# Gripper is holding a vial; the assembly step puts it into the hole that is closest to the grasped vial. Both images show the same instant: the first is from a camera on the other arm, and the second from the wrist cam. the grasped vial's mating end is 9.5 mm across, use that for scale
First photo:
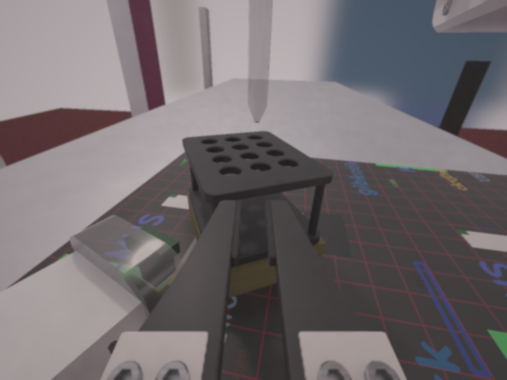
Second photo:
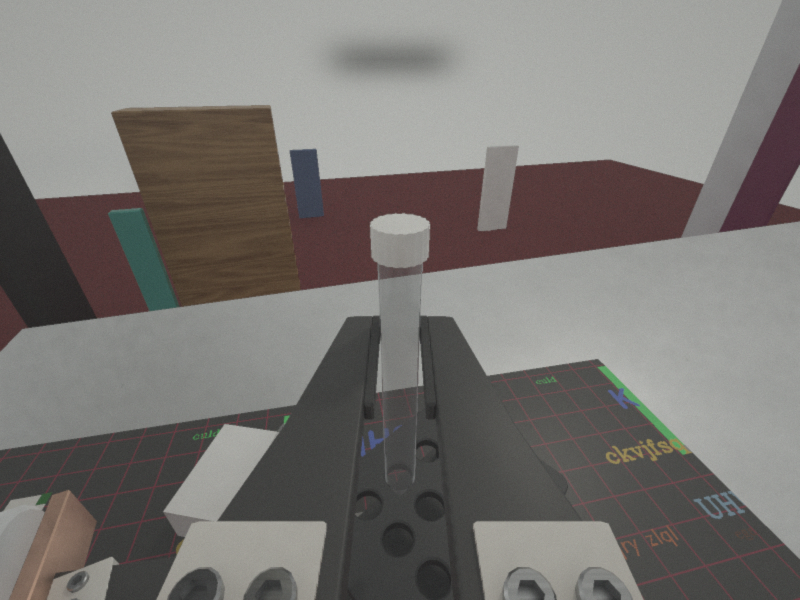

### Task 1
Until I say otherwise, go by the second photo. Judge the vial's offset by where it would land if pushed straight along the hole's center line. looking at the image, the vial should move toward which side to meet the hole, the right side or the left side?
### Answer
the left side
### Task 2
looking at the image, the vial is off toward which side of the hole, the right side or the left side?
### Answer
the right side
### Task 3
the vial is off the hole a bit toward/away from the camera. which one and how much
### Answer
away, 3.3 mm
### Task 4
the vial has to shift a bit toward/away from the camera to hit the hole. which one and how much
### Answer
toward, 3.3 mm
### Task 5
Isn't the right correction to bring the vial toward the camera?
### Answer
Yes
